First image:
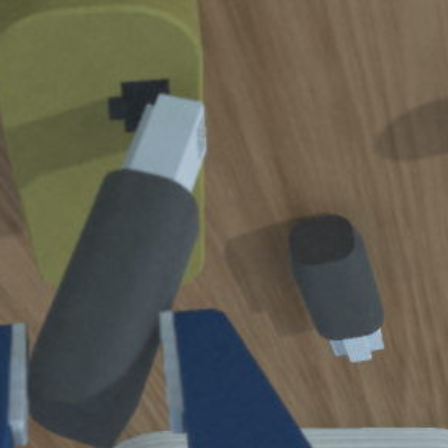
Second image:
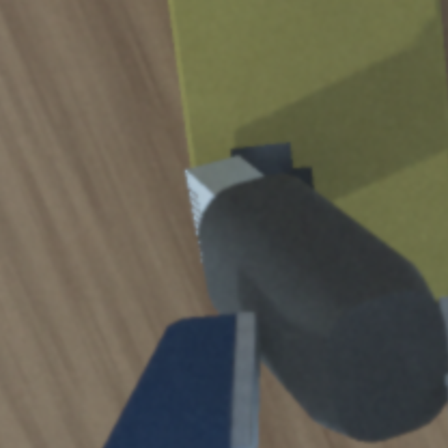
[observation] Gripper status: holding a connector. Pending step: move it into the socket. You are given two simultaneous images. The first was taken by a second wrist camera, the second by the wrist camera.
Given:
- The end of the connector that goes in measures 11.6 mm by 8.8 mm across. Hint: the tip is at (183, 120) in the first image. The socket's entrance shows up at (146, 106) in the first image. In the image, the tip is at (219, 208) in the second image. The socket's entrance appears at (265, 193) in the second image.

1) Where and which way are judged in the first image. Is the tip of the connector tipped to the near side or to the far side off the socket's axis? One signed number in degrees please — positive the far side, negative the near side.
-2

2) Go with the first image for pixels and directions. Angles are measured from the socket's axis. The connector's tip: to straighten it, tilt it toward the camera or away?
Away, by 2°.

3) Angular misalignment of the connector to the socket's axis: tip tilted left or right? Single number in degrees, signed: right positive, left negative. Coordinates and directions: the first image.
21

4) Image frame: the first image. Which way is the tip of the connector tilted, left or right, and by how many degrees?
Right, 21 degrees

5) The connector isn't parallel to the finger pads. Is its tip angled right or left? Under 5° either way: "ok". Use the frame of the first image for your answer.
right

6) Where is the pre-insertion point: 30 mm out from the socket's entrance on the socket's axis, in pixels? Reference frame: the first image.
(157, 278)

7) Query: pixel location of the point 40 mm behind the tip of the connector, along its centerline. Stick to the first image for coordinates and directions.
(93, 357)

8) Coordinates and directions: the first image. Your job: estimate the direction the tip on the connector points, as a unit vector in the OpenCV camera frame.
[0.36, -0.78, 0.52]

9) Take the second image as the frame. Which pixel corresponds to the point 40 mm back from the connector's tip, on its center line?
(350, 329)

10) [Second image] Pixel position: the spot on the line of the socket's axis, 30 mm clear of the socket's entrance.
(259, 303)

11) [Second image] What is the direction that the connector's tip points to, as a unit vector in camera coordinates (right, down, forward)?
[-0.34, -0.18, 0.92]

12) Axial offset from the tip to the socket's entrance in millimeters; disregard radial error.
3 mm

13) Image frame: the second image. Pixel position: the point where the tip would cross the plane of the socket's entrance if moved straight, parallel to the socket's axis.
(221, 197)

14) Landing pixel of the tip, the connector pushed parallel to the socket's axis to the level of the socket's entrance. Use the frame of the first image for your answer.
(182, 103)

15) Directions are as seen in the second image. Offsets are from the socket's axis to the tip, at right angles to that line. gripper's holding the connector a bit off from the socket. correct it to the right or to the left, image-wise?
to the right

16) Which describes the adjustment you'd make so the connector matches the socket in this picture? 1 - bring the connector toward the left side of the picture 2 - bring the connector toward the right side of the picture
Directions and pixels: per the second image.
2

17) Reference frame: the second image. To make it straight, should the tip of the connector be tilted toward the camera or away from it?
The tip should be tilted 7° toward the camera.

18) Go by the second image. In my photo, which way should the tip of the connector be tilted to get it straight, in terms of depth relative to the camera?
Toward the camera

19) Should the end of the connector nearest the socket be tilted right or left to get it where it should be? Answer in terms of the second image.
right
